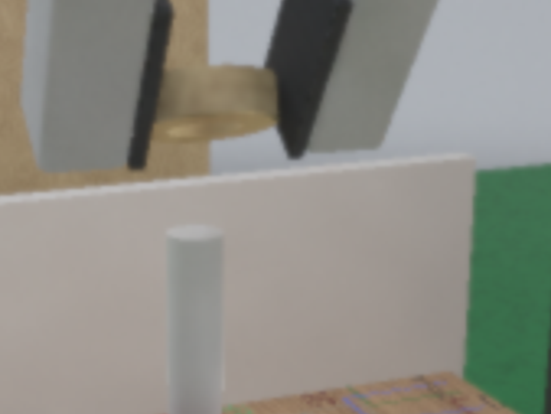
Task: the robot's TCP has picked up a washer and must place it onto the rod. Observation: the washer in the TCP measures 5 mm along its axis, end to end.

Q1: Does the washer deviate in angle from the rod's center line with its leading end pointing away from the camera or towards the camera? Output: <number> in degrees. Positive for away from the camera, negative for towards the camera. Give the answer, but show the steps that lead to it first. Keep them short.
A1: If it were straight, the washer would be seen about 80° from end-on
It's seen about 100° from end-on
Its tail end leans 100 - 80 = 20° away from the camera, so its leading end points towards the camera
Answer: -20
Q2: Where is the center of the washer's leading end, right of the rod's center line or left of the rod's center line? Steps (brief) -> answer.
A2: Leading end at [205, 129], rod at [194, 232]
Gap along the axis ≈ 13.1 mm
Pushed straight on, it lands at [204, 239]
Its miss has a component of 9.9 px right
Scale that way ≈ 8.26 px/mm
Offset = 9.9 / 8.26 = 1.2 mm
Answer: Right
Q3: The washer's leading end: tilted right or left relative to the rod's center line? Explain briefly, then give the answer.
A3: Leading end at [205, 129]
10 mm back along its center line: [197, 43]
If it were straight, that would be at [205, 41]
The difference has a component of 7.4 px left
At about 8.71 px/mm, that's 7.4 / 8.71 = 0.8 mm
Its tail end leans asin(0.8 / 10) = 5° that way, so its leading end points right
Answer: Right
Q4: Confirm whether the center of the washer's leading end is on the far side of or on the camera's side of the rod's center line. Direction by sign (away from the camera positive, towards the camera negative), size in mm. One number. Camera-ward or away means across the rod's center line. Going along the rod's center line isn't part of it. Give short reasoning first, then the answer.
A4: Leading end at [205, 129], rod at [194, 232]
Gap along the axis ≈ 13.1 mm
Pushed straight on, it lands at [204, 239]
Its miss has a component of 6.9 px towards the camera
Scale that way ≈ 2.09 px/mm
Offset = 6.9 / 2.09 = 3.3 mm
Answer: -3.3
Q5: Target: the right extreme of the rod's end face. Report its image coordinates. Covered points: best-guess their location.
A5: [223, 232]
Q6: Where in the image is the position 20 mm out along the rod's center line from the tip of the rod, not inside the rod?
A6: [194, 65]
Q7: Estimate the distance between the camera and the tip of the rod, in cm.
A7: 15.1 cm
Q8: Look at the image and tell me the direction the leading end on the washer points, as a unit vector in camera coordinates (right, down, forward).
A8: [0.08, 1.00, 0.00]
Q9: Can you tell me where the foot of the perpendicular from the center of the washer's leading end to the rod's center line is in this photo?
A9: [194, 124]
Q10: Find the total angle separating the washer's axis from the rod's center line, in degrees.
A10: 21
